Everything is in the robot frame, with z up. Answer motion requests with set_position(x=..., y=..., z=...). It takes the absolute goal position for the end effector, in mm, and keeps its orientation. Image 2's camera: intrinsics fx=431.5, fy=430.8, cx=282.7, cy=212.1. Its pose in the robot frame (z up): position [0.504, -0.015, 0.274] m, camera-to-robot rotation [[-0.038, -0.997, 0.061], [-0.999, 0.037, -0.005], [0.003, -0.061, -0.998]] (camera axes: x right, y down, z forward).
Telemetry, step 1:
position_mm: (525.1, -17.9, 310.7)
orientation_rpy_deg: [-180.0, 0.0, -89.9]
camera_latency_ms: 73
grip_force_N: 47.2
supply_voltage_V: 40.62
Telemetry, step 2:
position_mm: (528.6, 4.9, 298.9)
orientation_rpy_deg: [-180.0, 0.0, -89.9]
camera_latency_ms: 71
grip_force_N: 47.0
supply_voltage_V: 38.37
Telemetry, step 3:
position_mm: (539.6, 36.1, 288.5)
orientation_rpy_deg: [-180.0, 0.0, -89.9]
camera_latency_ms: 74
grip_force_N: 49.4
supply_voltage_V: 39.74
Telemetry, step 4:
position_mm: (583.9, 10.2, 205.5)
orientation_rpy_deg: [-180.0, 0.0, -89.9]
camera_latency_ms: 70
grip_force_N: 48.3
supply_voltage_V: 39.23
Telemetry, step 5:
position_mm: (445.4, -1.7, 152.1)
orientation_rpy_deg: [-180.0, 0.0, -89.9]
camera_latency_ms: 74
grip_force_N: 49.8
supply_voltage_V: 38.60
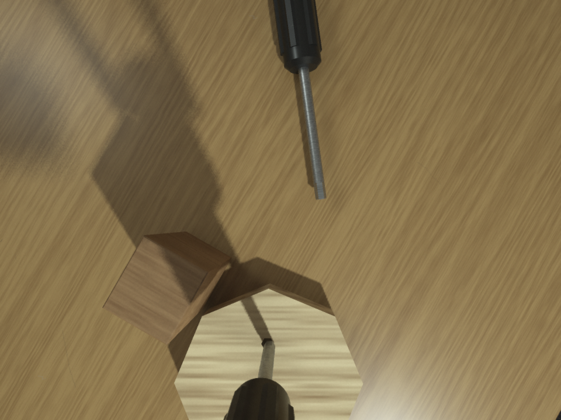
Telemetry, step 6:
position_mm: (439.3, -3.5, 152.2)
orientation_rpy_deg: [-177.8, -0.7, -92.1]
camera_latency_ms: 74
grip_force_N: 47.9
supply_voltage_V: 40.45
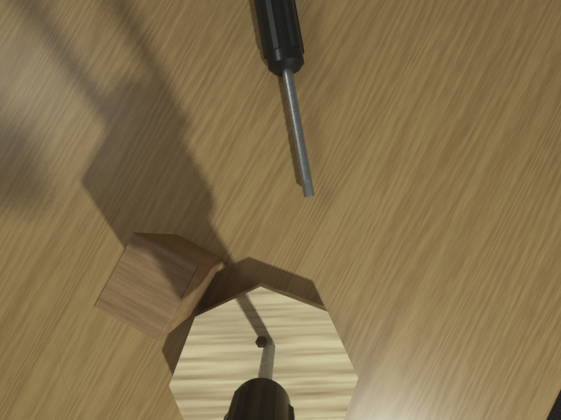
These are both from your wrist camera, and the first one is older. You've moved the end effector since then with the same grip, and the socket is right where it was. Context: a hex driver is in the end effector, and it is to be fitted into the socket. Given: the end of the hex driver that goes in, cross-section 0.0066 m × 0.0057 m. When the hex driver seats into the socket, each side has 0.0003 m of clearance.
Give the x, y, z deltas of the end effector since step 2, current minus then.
(-89.3, -8.4, -146.7)
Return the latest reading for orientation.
[-177.8, -0.7, -92.1]
